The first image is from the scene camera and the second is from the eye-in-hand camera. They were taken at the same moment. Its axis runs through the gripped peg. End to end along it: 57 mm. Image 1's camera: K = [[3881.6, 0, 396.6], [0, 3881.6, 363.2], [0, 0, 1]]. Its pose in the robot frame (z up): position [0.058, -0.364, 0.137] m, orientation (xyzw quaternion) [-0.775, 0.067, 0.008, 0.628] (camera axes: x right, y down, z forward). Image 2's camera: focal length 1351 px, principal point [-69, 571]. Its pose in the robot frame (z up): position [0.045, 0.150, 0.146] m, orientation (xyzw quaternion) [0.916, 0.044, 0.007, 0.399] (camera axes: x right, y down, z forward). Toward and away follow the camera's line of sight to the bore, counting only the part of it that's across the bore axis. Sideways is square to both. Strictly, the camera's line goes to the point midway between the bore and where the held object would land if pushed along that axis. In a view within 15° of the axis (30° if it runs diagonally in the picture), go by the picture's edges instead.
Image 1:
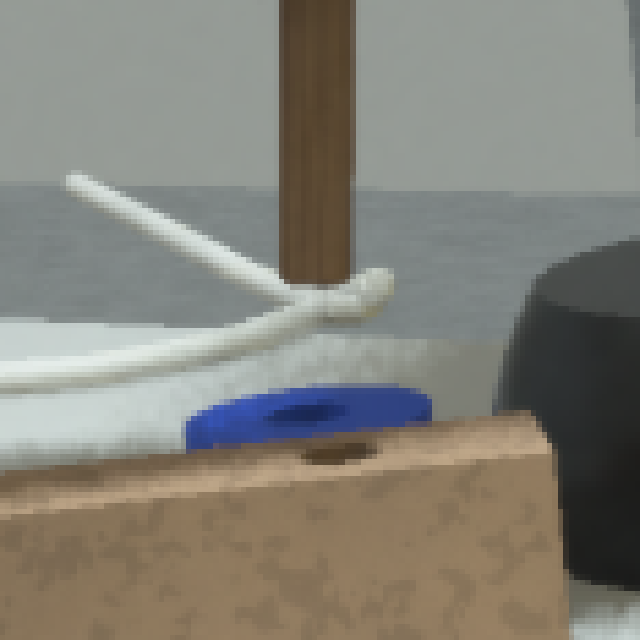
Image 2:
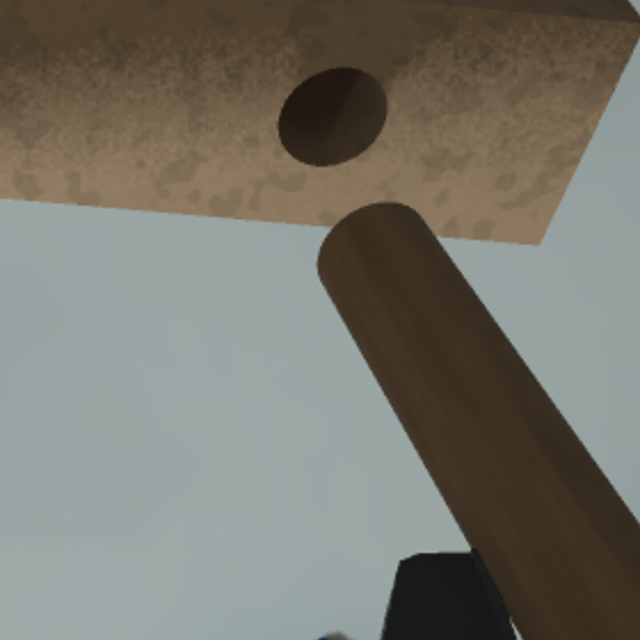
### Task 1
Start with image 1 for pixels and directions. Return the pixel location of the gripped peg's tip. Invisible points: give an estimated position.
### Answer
[315, 284]
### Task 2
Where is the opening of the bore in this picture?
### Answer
[340, 454]
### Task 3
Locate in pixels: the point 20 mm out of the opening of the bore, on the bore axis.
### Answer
[323, 292]
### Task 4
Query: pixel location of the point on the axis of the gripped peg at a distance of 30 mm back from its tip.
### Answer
[316, 32]
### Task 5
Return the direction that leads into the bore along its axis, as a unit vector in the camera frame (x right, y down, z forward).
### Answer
[0.10, 0.97, 0.21]
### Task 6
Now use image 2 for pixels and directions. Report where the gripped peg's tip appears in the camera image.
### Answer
[368, 246]
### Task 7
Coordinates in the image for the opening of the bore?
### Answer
[332, 118]
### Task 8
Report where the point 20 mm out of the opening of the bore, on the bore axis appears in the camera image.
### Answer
[375, 239]
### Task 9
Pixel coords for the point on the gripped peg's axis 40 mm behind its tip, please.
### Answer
[581, 583]
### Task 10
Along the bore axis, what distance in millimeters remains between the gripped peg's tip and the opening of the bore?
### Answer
21.1 mm
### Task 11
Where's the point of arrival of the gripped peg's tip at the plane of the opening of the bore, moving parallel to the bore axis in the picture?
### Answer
[323, 117]
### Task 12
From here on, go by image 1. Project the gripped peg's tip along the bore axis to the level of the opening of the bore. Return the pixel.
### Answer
[333, 455]
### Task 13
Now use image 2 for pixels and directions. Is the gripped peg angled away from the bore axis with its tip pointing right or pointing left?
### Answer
Left
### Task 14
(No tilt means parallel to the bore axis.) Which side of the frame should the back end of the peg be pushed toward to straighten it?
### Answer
Left
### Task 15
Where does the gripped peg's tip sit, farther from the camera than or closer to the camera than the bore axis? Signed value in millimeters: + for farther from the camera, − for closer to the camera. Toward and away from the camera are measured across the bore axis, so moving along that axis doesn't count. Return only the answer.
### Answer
-0.5
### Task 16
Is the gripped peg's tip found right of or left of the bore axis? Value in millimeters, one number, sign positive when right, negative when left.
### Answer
-0.7
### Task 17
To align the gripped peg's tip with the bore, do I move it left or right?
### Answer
Right
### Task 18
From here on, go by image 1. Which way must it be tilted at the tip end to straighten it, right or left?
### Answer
right
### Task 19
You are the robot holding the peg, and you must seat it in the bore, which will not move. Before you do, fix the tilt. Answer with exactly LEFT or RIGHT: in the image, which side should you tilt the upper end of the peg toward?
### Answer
LEFT
